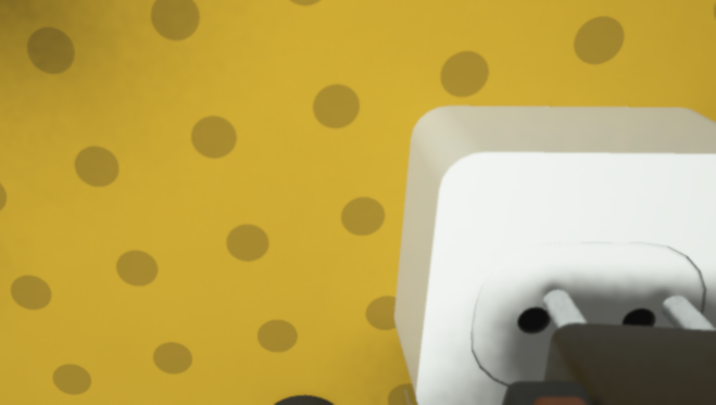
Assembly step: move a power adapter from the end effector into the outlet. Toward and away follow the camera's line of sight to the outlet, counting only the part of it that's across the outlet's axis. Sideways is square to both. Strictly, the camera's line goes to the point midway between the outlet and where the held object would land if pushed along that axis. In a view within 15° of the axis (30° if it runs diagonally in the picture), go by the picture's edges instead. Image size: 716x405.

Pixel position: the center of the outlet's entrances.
(586, 321)
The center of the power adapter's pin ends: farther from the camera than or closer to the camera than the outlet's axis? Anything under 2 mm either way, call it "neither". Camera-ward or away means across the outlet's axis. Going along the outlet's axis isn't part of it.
closer
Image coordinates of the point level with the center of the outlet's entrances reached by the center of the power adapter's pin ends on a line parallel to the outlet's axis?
(595, 279)
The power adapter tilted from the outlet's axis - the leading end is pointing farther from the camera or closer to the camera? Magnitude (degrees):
farther, 5 degrees
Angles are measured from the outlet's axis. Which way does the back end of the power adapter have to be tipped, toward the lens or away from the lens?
Away from the lens
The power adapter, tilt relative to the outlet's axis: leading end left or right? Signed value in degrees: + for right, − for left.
1
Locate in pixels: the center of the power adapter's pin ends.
(614, 302)
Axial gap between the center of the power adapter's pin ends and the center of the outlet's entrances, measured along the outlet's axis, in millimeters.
7 mm
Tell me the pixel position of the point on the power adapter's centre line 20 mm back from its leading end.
(675, 380)
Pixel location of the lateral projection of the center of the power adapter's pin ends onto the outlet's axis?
(604, 346)
